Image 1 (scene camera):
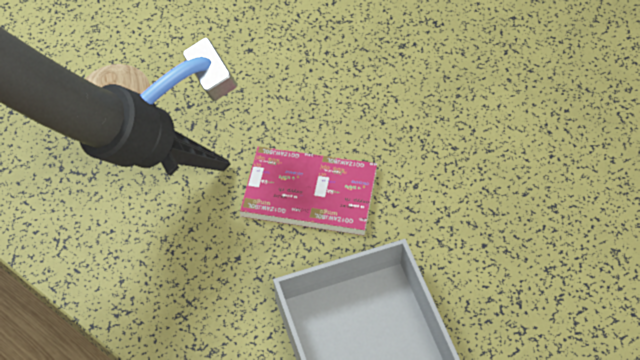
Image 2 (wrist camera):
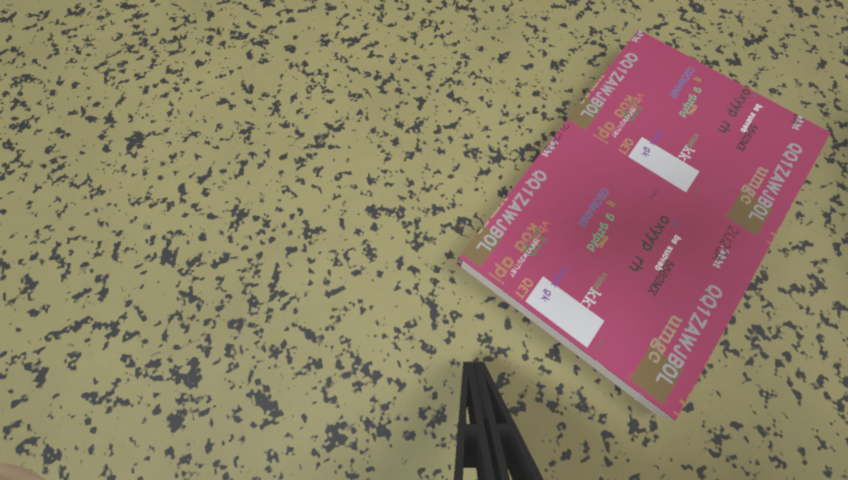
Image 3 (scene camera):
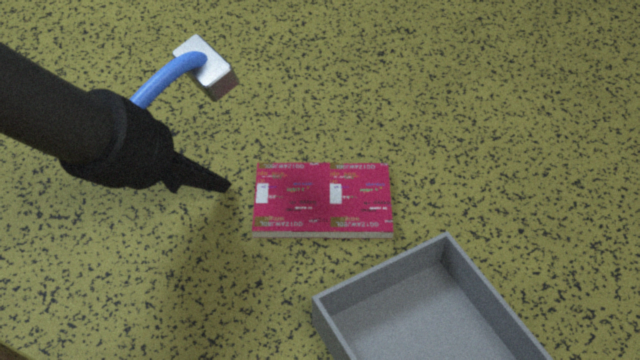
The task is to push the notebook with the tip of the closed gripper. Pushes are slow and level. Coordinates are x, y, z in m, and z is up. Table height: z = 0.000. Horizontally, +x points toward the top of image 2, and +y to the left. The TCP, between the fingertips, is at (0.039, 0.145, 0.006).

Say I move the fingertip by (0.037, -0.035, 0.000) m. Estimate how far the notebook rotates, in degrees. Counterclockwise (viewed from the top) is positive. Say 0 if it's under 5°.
0

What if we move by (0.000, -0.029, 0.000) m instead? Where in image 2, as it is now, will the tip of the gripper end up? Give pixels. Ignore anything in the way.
(559, 376)
